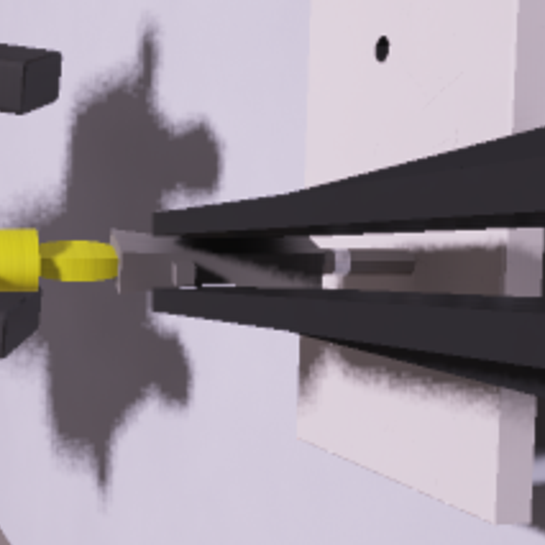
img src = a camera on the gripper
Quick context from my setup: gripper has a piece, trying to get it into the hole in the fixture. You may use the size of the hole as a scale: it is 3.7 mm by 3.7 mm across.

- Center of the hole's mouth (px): (382, 49)
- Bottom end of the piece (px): (410, 261)
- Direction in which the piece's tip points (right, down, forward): [1.00, 0.00, 0.09]
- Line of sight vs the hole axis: 58 degrees
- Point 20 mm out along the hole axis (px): (255, 41)
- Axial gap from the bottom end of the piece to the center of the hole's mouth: 1 mm
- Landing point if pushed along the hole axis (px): (415, 261)
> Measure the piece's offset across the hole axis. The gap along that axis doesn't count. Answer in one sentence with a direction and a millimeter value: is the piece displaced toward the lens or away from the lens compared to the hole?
It is displaced 11 mm toward the lens.
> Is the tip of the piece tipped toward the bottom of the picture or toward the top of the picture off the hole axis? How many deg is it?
Up, 1 degree
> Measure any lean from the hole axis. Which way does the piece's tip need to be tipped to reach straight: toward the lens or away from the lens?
Away from the lens, by 11°.
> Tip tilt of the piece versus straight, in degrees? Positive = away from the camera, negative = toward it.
-11°
